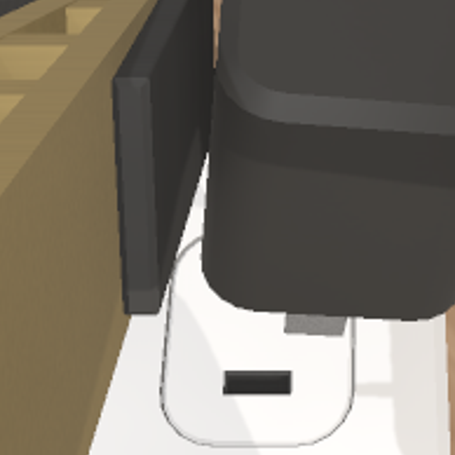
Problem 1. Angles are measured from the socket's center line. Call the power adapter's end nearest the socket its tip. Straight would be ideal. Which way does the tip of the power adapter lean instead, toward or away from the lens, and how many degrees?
Toward the lens, 2°
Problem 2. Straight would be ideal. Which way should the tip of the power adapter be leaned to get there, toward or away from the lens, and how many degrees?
Away from the lens, 2°
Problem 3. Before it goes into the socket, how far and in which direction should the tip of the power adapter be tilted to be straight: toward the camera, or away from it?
2° away from the camera
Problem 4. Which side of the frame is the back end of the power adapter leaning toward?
Right
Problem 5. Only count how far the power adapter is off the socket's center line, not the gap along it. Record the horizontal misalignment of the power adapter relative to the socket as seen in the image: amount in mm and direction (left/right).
6.7 mm right
